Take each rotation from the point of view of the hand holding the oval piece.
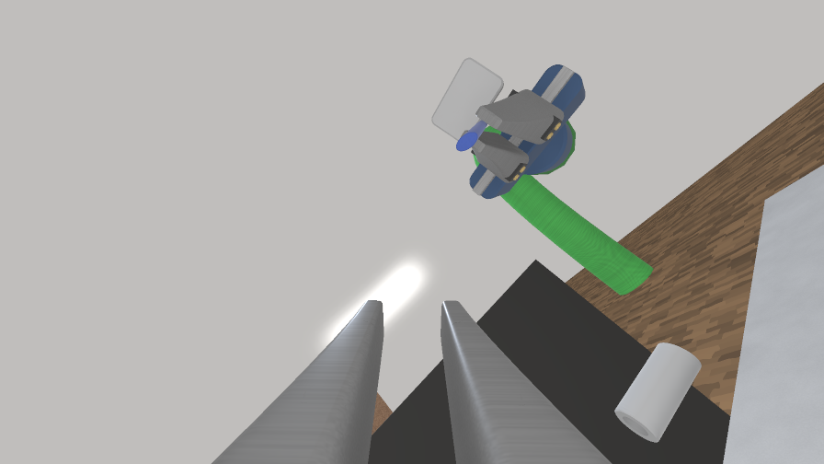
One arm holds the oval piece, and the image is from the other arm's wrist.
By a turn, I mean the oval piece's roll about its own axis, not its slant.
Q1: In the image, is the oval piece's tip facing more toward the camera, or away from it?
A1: Toward
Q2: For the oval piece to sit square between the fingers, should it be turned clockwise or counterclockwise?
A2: Clockwise
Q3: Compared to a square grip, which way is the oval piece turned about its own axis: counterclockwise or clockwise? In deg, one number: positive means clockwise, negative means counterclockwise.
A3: -20
